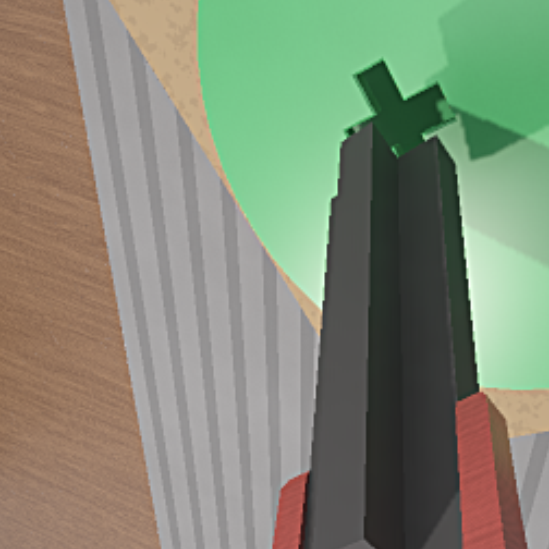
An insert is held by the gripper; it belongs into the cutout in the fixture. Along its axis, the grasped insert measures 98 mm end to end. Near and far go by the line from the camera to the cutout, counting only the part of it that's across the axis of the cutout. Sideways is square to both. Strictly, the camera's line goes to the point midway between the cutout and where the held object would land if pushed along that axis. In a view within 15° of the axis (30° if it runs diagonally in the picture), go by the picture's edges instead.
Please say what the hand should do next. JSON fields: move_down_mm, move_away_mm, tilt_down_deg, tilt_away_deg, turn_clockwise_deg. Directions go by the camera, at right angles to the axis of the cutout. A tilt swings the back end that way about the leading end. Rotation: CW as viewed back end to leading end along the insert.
{"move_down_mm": -7.3, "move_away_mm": 2.0, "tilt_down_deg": -21, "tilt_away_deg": 15, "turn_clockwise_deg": 0}
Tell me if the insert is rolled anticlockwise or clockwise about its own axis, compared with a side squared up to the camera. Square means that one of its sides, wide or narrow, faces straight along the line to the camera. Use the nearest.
anticlockwise
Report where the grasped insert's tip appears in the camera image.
[392, 181]
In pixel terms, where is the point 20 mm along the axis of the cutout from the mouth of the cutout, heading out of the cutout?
[354, 164]
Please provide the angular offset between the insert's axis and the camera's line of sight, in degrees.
30 degrees
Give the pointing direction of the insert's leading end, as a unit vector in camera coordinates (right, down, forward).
[0.00, -0.74, 0.67]
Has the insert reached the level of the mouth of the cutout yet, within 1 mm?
no
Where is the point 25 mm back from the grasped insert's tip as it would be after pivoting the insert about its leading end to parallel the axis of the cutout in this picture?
[332, 240]
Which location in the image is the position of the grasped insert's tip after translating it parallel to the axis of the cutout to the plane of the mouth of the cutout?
[427, 147]
